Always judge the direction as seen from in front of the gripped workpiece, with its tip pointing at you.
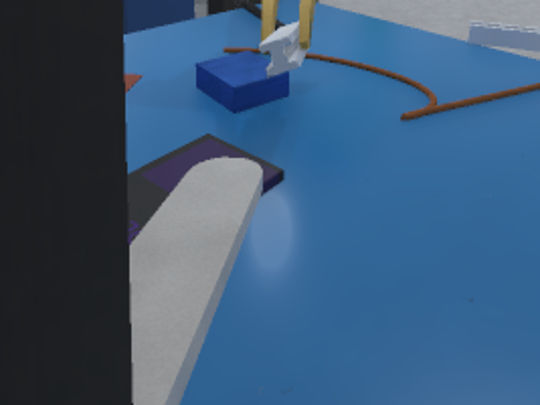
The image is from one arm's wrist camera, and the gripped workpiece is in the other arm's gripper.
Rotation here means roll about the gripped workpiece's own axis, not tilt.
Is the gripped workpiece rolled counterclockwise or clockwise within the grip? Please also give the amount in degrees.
10 degrees counterclockwise
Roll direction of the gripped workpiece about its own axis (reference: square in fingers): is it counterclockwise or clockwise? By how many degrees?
10 degrees counterclockwise
